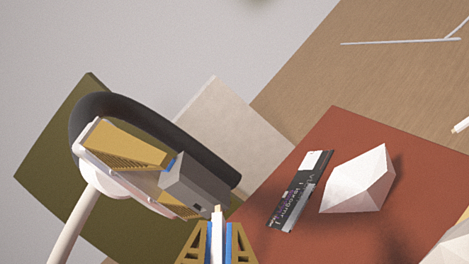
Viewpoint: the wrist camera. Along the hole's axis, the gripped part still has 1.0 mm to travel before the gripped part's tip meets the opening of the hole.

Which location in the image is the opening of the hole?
[198, 207]
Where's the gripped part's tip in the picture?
[218, 208]
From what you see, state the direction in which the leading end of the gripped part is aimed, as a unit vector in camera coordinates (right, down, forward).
[-0.05, -0.50, 0.86]
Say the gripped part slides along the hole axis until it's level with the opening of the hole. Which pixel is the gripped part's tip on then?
[219, 206]
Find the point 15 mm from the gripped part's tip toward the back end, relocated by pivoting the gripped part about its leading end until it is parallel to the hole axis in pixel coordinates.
[217, 234]
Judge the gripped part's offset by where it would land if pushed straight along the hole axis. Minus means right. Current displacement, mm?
-9 mm
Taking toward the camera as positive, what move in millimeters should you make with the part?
-3 mm
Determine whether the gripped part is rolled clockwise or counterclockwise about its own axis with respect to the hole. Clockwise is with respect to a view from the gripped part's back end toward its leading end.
clockwise
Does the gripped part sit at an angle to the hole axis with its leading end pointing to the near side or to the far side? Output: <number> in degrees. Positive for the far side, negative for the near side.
-2.2
